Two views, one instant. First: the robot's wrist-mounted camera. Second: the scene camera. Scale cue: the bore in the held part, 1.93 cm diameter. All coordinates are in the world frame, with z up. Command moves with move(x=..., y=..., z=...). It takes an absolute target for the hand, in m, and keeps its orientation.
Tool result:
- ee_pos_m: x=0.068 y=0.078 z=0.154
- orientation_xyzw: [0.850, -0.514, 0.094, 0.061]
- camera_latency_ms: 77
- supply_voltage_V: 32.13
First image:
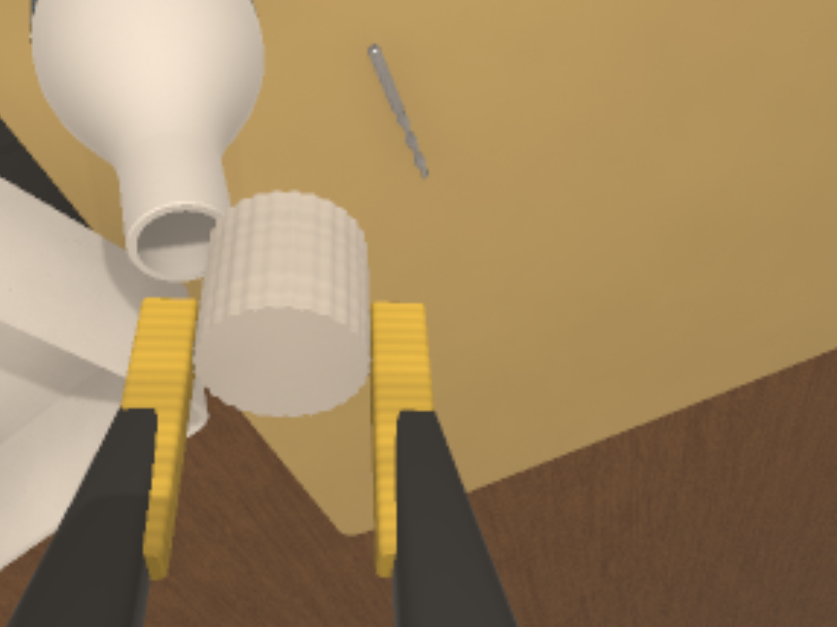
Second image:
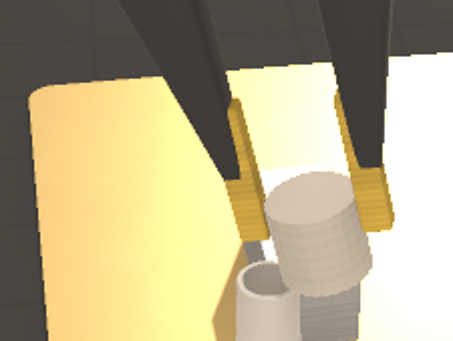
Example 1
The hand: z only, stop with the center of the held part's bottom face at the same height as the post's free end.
move(x=0.068, y=0.078, z=0.149)
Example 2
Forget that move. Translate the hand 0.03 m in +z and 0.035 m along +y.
move(x=0.068, y=0.113, z=0.184)
